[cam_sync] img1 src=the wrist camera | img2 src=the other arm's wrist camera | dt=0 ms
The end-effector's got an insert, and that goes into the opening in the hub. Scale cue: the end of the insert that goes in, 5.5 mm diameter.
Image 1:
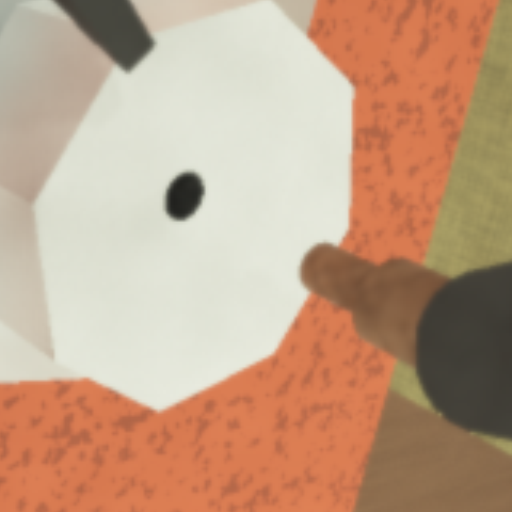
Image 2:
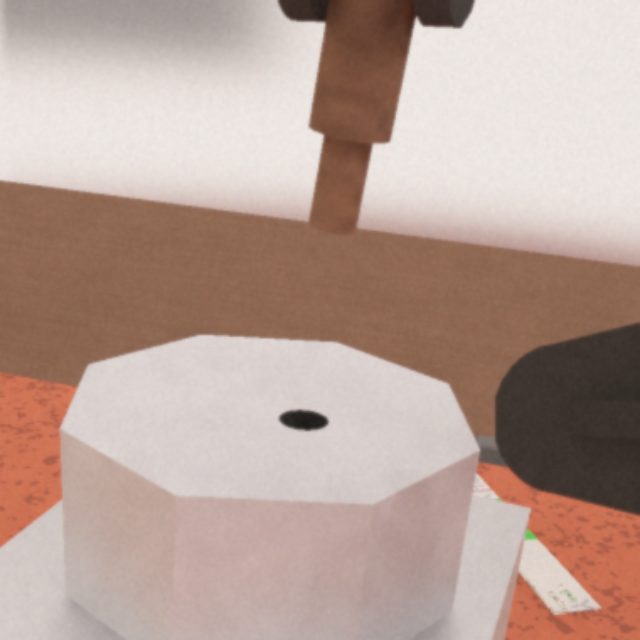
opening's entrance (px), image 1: (184, 196)
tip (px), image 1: (318, 266)
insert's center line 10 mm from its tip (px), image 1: (383, 298)
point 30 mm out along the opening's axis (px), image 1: (367, 281)
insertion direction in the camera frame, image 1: [-0.60, -0.39, 0.70]
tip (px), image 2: (332, 227)
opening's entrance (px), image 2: (303, 419)
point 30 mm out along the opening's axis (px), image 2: (324, 175)
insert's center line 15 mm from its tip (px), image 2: (357, 91)
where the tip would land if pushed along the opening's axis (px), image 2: (314, 420)
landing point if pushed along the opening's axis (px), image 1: (175, 198)
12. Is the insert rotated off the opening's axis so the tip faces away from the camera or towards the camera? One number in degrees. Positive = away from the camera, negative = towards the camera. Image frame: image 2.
2
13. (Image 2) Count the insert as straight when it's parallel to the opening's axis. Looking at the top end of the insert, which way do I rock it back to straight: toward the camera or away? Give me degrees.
Away from the camera, 2°
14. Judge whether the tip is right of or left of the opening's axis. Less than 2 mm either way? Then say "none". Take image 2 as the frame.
none
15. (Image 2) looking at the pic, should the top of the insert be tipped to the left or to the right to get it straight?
left
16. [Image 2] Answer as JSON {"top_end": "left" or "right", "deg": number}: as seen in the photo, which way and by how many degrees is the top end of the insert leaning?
{"top_end": "right", "deg": 5}
